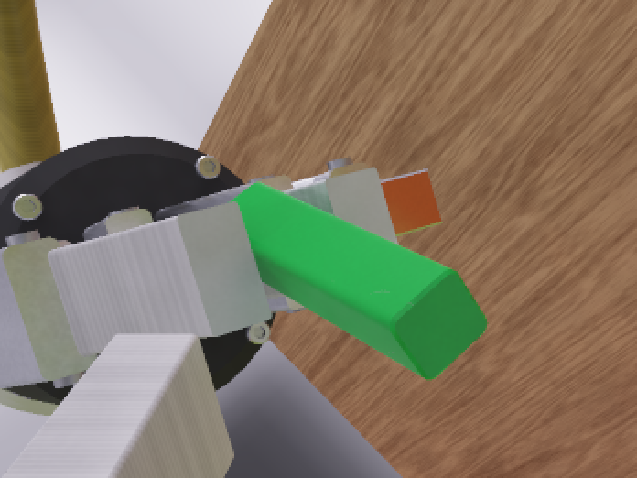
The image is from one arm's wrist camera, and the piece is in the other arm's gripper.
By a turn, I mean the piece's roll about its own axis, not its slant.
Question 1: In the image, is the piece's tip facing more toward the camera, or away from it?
toward
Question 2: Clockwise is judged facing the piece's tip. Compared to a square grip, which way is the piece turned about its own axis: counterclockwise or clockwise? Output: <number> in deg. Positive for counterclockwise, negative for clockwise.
25.2
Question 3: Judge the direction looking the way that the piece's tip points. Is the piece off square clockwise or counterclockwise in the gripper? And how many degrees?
clockwise, 25.2°
